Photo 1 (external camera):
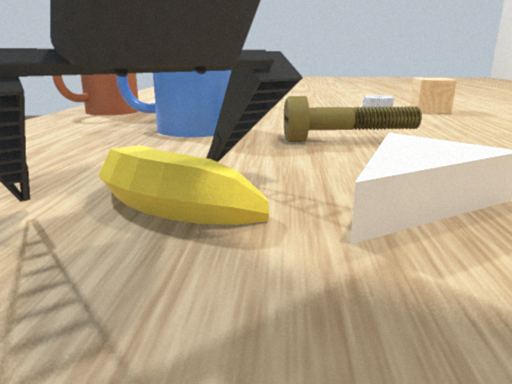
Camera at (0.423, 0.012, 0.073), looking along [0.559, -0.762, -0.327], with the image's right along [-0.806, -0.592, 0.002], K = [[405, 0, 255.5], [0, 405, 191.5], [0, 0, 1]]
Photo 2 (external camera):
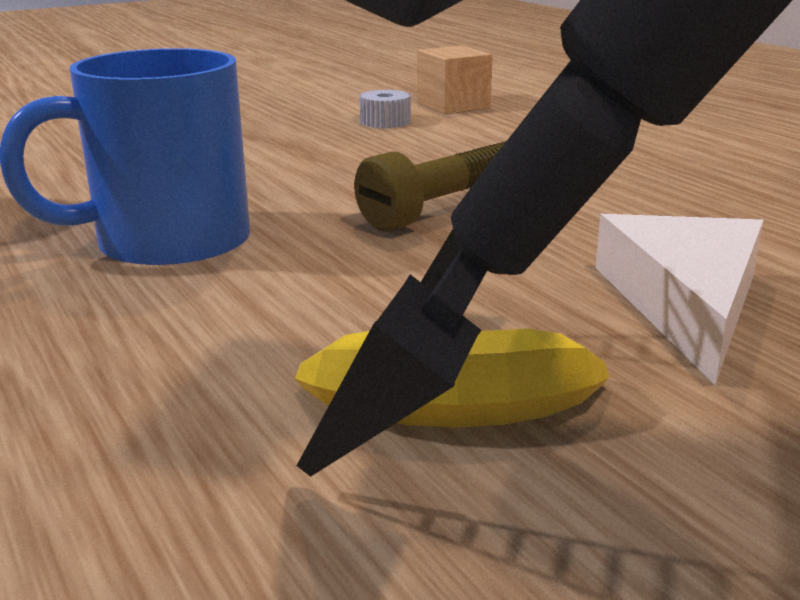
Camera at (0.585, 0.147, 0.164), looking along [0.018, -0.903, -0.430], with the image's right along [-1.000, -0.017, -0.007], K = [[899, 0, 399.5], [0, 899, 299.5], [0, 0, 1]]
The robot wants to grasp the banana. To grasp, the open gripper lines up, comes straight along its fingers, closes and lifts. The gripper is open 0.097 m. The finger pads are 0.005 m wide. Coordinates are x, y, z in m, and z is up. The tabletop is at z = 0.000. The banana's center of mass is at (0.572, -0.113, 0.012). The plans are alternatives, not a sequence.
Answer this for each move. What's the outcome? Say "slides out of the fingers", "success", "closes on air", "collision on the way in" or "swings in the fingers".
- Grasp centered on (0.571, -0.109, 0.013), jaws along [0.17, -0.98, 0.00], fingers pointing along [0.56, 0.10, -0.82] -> success
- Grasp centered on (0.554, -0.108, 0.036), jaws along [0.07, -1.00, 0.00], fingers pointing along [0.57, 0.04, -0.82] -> closes on air
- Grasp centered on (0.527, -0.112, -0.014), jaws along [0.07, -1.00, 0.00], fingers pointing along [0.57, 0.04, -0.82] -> collision on the way in
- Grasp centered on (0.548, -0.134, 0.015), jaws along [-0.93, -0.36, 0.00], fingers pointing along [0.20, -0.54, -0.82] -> collision on the way in
